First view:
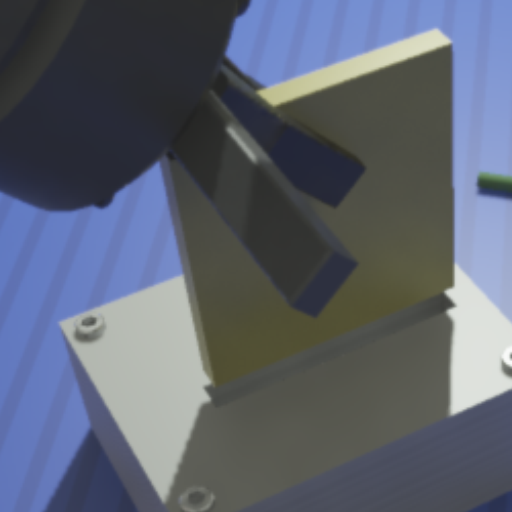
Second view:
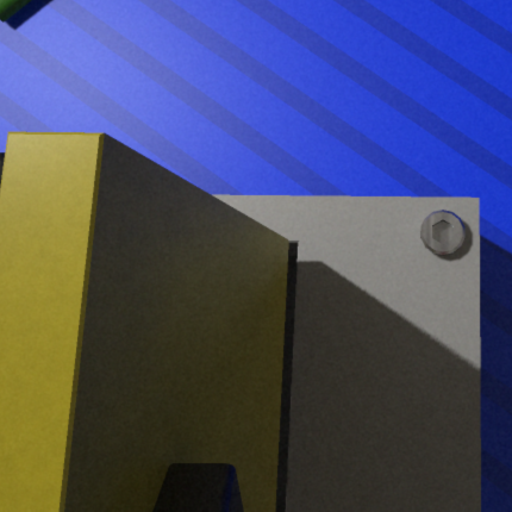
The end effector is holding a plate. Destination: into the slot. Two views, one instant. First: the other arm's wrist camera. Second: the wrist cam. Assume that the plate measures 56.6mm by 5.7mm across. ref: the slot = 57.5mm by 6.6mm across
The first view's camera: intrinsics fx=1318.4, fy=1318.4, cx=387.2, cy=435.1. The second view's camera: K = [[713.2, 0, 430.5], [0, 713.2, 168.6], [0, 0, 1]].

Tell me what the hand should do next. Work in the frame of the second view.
It's lined up and straight, so slide it straight in.

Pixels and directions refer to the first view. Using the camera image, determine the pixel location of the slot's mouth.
(333, 345)

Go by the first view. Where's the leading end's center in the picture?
(332, 328)

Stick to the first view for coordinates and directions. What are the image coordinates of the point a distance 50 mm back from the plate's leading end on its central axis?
(311, 128)

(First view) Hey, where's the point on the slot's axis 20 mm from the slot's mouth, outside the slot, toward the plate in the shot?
(326, 274)

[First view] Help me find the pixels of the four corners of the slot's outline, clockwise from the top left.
(203, 387), (441, 288), (456, 305), (216, 407)

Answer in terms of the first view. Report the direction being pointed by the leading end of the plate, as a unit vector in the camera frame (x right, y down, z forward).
[0.04, 0.66, 0.75]

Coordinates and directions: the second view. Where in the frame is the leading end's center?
(256, 452)

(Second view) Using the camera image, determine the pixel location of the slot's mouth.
(264, 447)

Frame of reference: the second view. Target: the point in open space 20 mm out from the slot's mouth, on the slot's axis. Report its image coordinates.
(225, 477)

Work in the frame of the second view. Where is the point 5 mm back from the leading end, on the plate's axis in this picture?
(247, 459)

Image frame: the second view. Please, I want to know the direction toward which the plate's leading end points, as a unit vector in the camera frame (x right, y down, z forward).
[-0.01, 0.21, 0.98]

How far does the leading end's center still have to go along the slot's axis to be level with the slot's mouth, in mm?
5.0 mm

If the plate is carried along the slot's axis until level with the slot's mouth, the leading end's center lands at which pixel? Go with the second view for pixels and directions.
(265, 446)

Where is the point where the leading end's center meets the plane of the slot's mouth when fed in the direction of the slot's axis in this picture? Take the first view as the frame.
(333, 345)
